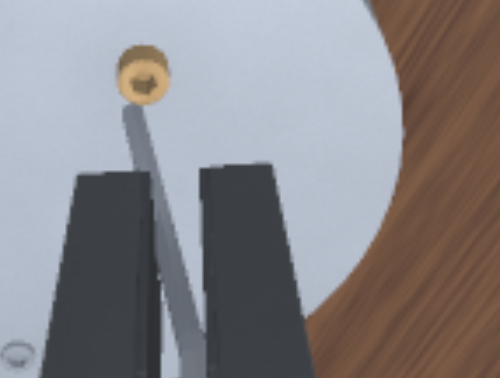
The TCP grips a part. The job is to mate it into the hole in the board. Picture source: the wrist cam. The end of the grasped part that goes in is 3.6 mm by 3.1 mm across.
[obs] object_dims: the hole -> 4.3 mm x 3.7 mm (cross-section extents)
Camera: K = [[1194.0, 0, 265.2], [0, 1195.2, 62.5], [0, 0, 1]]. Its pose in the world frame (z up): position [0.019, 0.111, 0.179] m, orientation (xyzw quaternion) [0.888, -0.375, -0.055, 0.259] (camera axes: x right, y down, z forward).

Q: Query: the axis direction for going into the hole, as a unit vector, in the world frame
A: [0.00, 0.00, -1.00]
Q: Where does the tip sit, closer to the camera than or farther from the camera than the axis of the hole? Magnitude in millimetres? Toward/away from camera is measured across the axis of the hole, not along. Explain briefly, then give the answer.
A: Tip at x=132, y=111, hole at x=143, y=84
Gap along the axis ≈ 4.5 mm
Pushed straight in, it lands at x=132, y=96
Its miss has a component of 11.8 px farther from the camera
Scale that way ≈ 5.5 px/mm
Offset = 11.8 / 5.5 = 2.1 mm
=> 2.1 mm farther
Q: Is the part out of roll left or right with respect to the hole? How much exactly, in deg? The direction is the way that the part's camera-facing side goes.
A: Unclear from this view: probably between 2 deg left and 39 deg right. I'd look again from closer, or from another side.
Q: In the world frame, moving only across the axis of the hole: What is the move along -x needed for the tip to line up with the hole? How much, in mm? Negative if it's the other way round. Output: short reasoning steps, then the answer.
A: Move right ≈ 1.8 mm, along [0.68, -0.73, 0.00]
Move farther from the camera ≈ -2.1 mm, along [-0.73, -0.68, 0.00]
x: 1.8 × 0.68 + -2.1 × -0.73 = 2.8 mm
=> -2.8
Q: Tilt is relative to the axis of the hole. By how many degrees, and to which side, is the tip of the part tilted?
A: 8° to the left
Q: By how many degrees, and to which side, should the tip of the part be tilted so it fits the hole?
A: 8° to the right
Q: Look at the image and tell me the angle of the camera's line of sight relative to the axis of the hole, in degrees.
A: 31
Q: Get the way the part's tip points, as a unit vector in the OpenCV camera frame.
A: [-0.23, -0.51, 0.83]
